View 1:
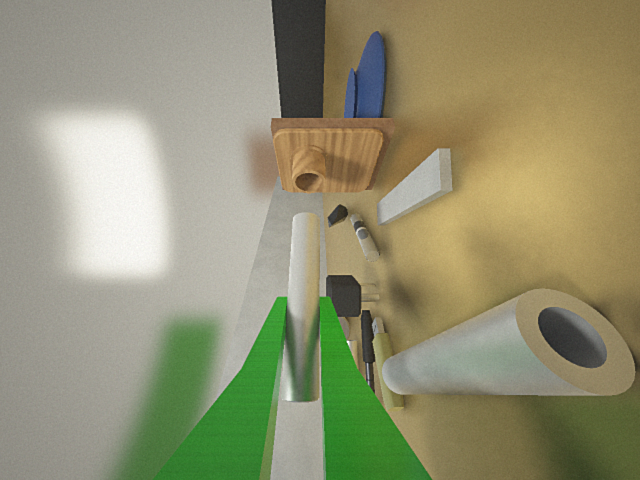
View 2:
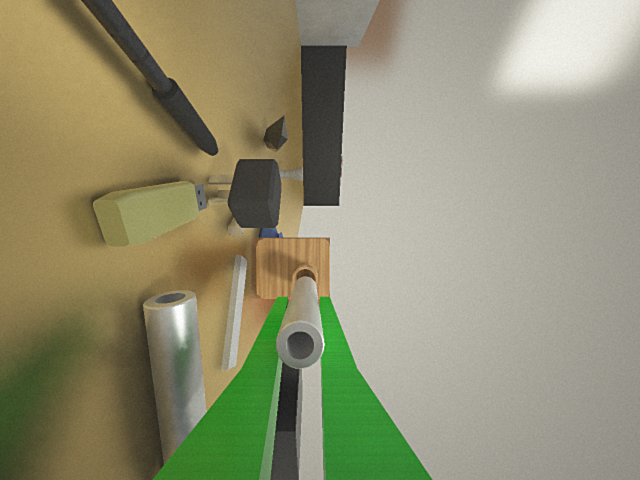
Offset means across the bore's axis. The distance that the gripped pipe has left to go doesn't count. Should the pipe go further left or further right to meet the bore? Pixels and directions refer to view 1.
right
